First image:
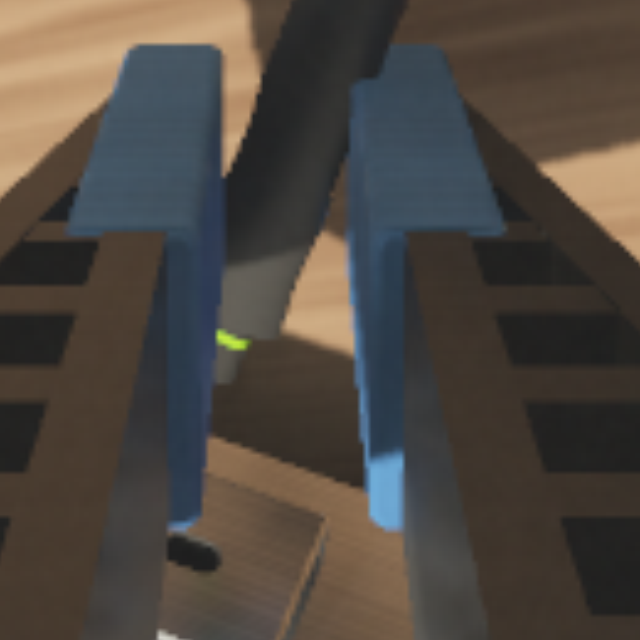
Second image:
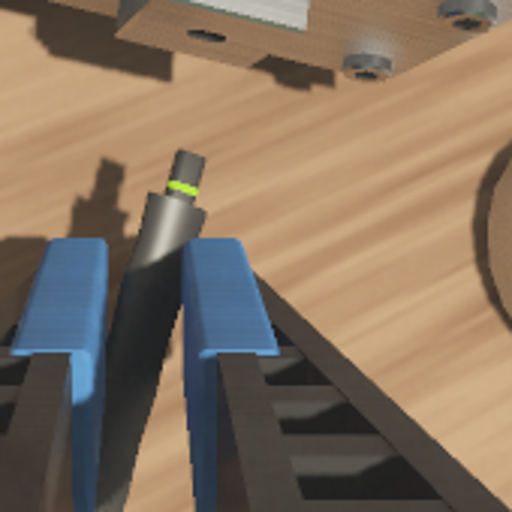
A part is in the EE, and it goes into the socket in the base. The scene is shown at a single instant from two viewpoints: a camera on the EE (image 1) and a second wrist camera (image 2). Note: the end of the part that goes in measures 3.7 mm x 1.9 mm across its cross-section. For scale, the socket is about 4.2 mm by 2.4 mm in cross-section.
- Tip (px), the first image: x=211, y=369
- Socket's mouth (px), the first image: x=192, y=552
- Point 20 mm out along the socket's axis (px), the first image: x=221, y=360
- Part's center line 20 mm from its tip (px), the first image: x=288, y=162
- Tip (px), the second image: x=191, y=154
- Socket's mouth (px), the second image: x=206, y=36
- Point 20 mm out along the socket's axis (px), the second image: x=185, y=213
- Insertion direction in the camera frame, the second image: [0.12, -0.96, 0.24]
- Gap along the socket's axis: 11.8 mm
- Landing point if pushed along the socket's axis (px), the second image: x=203, y=56
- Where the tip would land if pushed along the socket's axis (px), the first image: x=195, y=477
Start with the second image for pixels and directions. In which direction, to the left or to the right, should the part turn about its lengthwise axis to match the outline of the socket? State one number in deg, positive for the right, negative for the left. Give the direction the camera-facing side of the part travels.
-2
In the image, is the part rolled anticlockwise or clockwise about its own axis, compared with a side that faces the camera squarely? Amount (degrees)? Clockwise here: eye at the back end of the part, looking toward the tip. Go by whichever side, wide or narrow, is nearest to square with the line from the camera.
Hard to tell from this view: probably between 27° clockwise and 17° anticlockwise. A closer look or another angle would help.
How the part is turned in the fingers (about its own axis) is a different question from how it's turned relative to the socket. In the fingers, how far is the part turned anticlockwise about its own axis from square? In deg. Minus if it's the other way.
-21
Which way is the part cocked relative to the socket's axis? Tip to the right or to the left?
Right
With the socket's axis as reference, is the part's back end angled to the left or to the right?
Left
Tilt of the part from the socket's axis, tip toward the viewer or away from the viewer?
Toward
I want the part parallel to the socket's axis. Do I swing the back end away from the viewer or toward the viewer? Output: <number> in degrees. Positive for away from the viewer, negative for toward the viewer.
-2
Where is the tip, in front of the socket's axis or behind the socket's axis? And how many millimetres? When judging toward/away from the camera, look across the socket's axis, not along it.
6.7 mm behind
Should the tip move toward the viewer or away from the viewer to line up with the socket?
Toward
